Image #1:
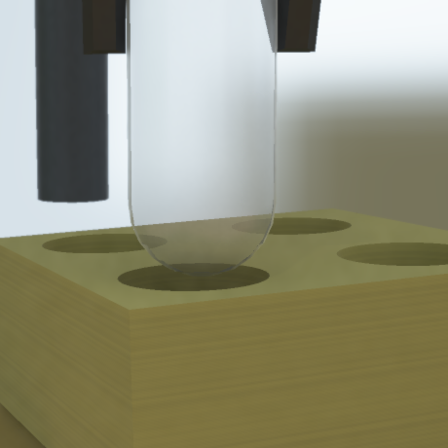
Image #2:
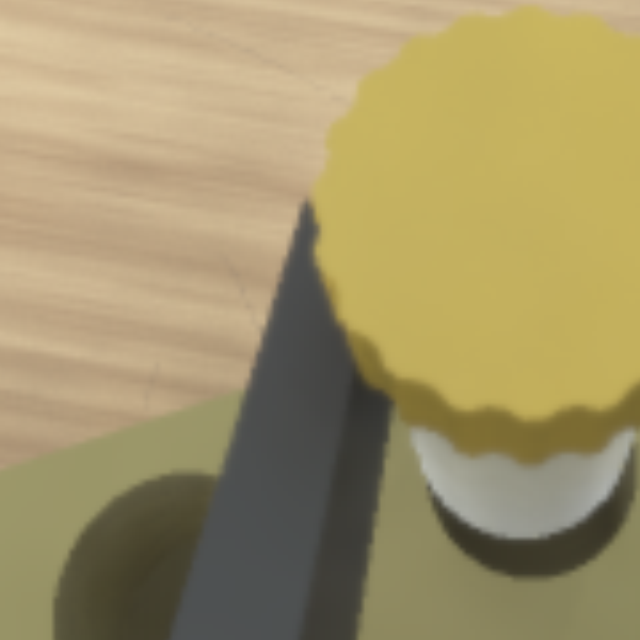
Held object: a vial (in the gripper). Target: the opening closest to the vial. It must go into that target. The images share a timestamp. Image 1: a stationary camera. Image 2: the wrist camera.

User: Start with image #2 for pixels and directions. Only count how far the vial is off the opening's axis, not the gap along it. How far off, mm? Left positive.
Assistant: 1.3 mm
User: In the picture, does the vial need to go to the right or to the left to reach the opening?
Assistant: It needs to go to the right.
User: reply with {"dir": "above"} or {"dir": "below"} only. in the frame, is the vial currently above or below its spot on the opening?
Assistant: {"dir": "above"}
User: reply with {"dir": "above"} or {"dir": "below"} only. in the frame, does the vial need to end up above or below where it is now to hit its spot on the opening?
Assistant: {"dir": "below"}
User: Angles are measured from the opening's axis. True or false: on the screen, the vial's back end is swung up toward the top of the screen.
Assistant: False
